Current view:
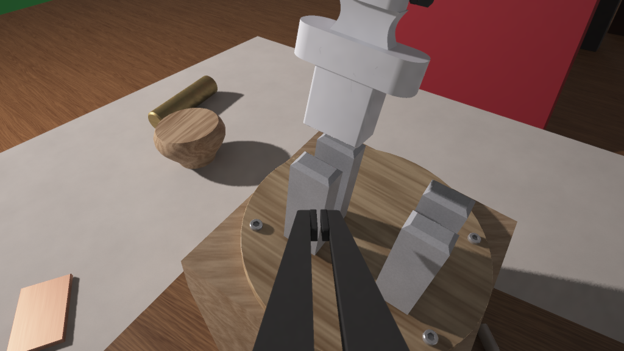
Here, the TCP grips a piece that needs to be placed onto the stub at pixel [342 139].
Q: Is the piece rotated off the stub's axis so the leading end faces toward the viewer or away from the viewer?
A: toward
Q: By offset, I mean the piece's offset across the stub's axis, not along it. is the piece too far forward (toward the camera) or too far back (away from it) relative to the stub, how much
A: too far forward, 8.4 mm
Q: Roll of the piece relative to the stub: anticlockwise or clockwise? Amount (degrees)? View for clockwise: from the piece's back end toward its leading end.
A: 1° anticlockwise
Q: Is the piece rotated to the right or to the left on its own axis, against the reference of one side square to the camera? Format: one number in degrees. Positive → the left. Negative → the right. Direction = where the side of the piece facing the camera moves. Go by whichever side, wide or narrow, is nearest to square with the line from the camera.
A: 20
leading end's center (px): (338, 128)
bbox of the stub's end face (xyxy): [323, 127, 360, 150]
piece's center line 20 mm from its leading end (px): (351, 81)
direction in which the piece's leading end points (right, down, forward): [-0.19, 0.79, 0.58]
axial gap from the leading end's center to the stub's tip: 12.3 mm
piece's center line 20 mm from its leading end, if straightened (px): (347, 86)
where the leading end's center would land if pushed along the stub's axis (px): (333, 151)
